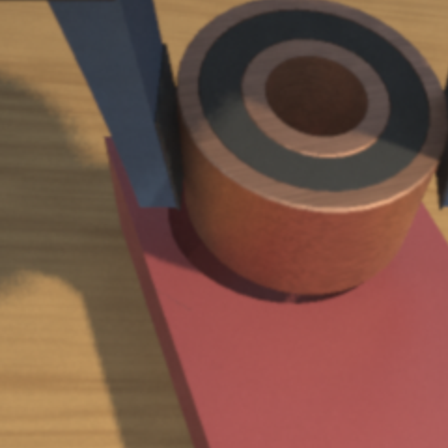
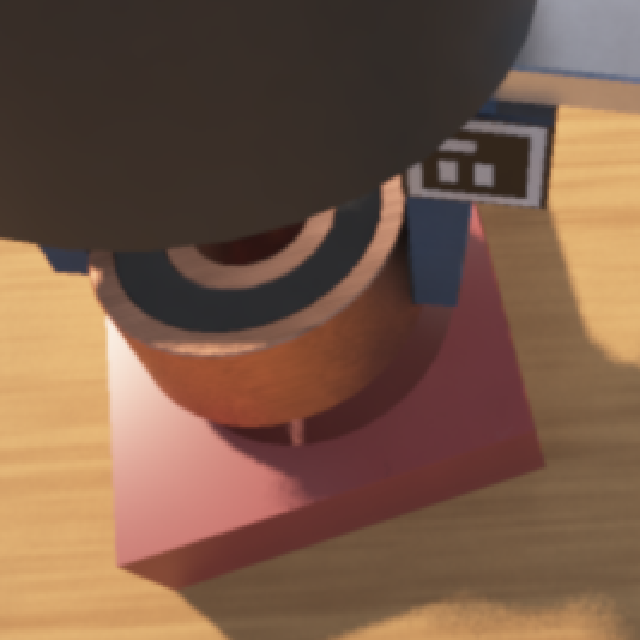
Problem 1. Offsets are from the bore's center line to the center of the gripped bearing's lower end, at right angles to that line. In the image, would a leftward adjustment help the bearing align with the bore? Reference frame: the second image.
No
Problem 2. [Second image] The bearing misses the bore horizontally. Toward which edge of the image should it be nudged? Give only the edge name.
right
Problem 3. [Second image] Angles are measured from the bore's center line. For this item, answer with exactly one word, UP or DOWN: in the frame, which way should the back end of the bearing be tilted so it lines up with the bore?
DOWN
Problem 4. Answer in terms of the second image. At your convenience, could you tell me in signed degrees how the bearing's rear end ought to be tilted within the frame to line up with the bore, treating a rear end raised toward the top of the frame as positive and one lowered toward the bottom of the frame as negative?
-9°
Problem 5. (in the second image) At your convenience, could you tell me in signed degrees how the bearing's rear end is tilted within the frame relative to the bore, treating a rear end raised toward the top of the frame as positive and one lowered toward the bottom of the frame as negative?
+9°
